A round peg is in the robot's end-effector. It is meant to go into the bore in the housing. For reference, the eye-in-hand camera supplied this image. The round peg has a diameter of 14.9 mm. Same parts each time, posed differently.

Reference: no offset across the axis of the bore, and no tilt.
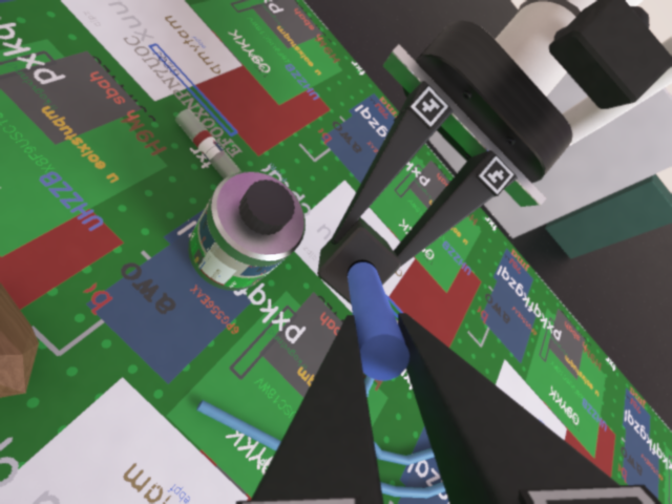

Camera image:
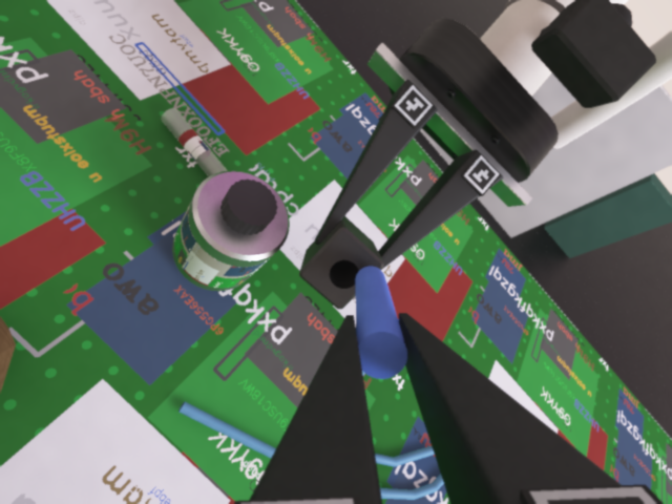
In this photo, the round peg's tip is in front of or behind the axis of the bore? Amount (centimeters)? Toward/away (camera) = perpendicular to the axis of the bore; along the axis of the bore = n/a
0.49 cm behind

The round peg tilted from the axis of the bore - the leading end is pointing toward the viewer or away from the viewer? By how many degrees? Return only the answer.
3° away

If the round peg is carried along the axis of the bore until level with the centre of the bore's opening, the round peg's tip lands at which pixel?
(369, 278)

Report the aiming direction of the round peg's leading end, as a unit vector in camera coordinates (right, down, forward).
[0.05, -0.20, 0.98]

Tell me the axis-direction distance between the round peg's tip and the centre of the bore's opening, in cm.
0.35

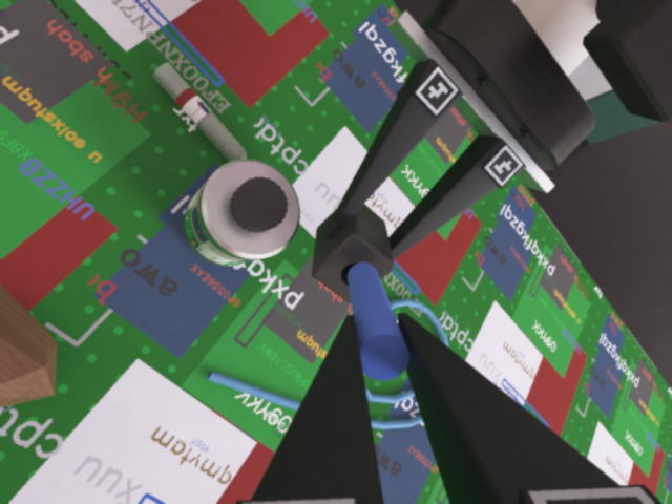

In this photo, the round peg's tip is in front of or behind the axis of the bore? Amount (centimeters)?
0.40 cm in front

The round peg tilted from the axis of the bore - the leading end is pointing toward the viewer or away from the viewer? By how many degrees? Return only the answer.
18° away

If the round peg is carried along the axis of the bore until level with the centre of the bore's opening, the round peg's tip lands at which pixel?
(362, 268)

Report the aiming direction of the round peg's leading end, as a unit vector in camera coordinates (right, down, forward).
[-0.01, -0.23, 0.97]

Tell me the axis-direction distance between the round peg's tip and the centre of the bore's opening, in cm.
0.74

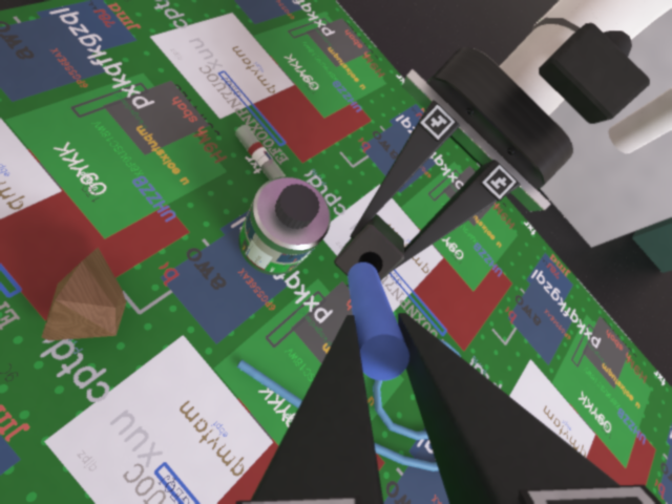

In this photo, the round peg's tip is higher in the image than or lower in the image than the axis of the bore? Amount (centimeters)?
0.48 cm higher

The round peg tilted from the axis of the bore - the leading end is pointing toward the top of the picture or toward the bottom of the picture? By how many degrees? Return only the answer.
0°

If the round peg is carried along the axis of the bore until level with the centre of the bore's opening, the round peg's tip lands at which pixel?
(370, 256)

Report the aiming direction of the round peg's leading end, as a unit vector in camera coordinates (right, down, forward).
[-0.01, -0.23, 0.97]

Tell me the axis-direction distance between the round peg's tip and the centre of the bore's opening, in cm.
4.40

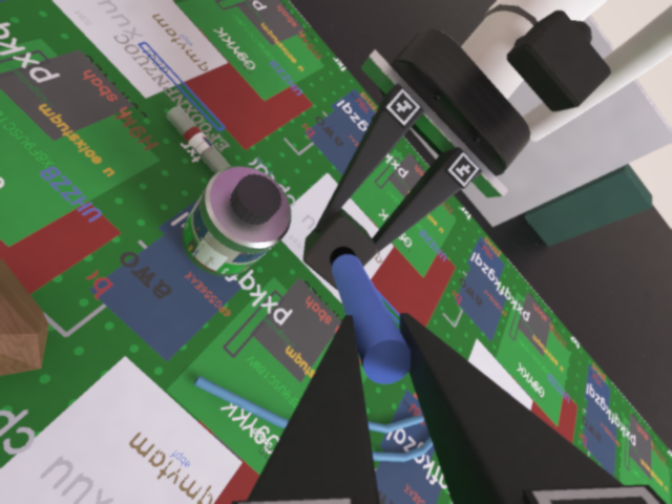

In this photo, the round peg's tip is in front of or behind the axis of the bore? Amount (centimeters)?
0.33 cm in front

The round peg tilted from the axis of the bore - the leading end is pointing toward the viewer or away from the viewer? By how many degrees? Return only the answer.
4° toward

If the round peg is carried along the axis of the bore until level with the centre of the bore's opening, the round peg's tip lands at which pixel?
(342, 253)

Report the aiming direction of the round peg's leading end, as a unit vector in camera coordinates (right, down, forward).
[-0.12, -0.30, 0.95]

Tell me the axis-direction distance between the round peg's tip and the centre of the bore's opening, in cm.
2.90

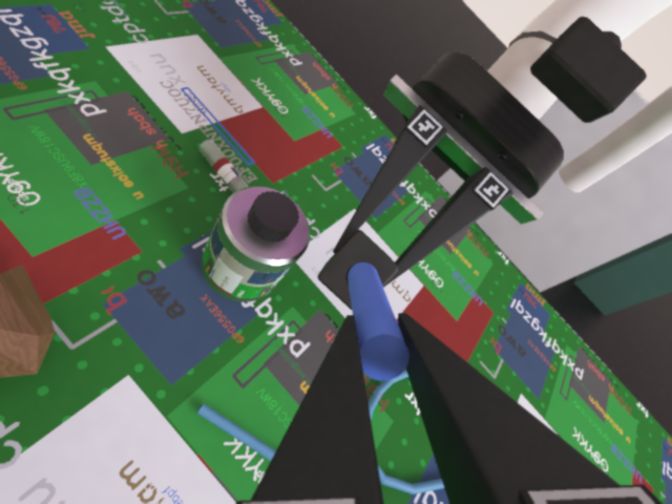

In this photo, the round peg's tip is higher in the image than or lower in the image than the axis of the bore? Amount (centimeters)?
0.23 cm higher

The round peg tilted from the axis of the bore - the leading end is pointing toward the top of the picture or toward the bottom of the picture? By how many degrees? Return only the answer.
8° up

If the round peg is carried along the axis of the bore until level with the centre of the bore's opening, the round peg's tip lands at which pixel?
(362, 273)

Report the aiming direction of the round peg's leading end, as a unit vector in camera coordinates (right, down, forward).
[-0.01, -0.23, 0.97]

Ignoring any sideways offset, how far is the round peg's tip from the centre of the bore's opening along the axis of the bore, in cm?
Can't tell exactly from nearly end-on: probably 0.00 to 2.20 cm. A look from the side would settle it.

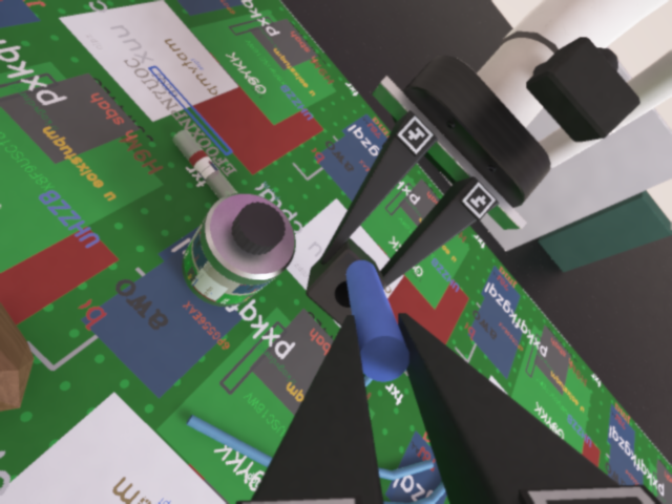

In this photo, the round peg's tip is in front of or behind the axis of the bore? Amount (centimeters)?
1.21 cm in front

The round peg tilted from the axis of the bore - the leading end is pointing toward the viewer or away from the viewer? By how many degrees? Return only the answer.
2° toward

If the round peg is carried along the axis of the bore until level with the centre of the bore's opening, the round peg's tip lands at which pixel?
(359, 269)

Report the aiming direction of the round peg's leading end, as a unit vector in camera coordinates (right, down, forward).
[-0.02, -0.25, 0.97]

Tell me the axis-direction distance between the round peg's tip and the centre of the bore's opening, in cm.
1.09

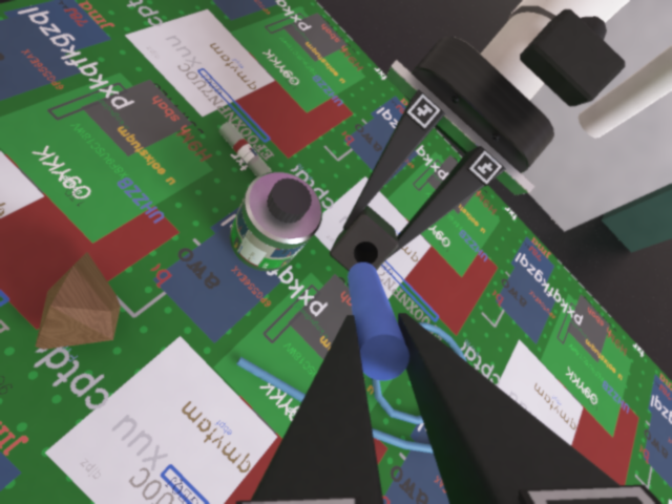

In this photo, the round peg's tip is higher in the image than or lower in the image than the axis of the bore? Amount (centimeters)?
0.00 cm

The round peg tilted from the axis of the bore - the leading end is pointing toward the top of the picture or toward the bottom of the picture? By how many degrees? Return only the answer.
0°

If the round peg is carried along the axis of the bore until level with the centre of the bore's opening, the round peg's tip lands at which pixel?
(365, 253)

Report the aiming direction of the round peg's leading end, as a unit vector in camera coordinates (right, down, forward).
[-0.01, -0.23, 0.97]

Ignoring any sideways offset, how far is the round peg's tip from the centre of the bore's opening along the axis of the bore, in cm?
Can't tell exactly from nearly end-on: probably 3.40 to 5.90 cm. A look from the side would settle it.
